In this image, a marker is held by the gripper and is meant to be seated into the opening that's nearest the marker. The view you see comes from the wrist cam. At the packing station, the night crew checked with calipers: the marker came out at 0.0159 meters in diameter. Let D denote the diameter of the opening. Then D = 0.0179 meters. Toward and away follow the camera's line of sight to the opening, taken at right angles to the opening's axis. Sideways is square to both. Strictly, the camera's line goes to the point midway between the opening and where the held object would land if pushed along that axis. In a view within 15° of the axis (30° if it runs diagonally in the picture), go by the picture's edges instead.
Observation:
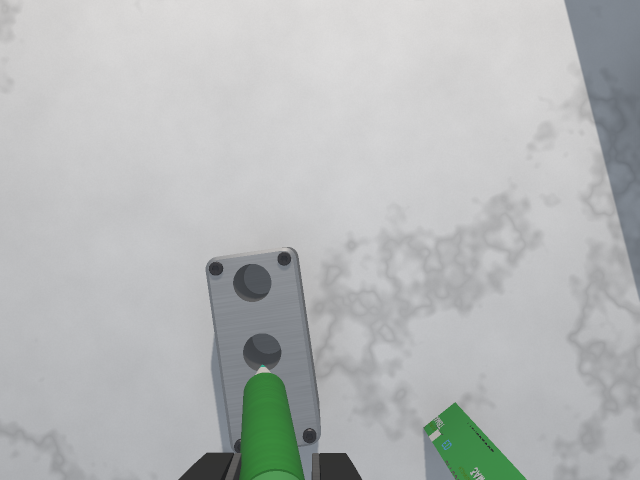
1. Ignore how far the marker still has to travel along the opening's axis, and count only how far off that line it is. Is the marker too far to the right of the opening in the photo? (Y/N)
Y
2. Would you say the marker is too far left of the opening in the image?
No
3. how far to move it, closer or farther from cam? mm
closer, 4.0 mm
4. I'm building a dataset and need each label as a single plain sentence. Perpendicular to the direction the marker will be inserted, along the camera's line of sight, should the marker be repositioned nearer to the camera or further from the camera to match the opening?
It should be repositioned nearer to the camera.
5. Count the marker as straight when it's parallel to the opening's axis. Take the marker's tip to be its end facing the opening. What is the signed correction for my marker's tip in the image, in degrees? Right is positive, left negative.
7°
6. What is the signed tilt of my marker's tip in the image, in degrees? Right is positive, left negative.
-7°
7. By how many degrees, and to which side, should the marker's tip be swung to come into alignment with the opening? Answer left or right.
7 degrees, right
